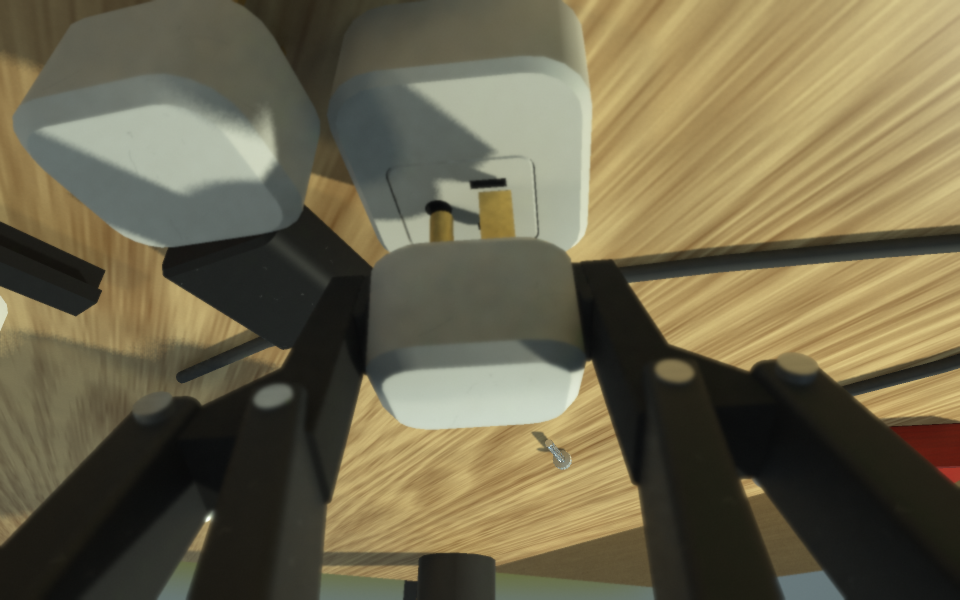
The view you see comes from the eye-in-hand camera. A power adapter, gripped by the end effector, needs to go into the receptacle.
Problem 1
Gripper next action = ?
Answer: Tilt the power adapter's back end 3° to the left, pivoting on its tip. Turn it 5° anticlockwise, as seen from its back end. Shift the power adapter 0.8 mm to the left. Then push it straight in.
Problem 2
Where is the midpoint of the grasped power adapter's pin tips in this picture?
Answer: (470, 214)
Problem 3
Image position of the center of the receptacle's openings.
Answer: (466, 207)
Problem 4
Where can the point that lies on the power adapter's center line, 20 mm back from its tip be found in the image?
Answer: (474, 298)
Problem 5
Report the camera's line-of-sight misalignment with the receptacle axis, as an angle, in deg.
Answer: 49
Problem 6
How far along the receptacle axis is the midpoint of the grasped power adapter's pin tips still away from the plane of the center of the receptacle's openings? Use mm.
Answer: 2.2 mm
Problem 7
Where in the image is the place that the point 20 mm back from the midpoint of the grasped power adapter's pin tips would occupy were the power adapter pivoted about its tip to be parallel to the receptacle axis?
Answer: (467, 297)
